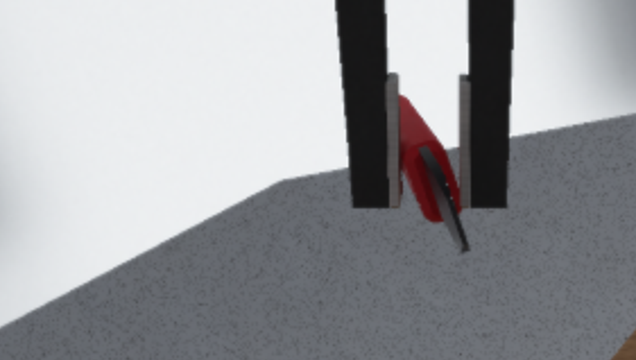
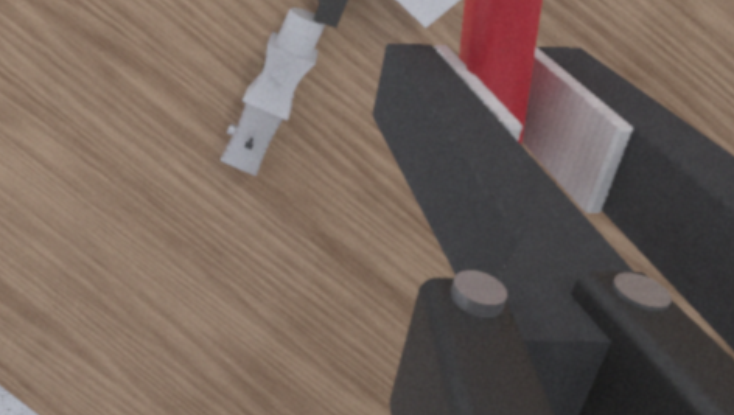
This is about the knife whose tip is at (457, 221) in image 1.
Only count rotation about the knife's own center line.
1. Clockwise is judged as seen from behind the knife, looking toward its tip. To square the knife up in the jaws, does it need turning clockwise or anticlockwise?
anticlockwise
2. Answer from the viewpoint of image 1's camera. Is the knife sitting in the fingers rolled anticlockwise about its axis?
yes
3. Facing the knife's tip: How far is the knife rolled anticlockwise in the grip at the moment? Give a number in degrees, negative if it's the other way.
18
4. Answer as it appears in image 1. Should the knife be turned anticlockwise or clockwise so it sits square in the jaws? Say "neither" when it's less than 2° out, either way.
clockwise
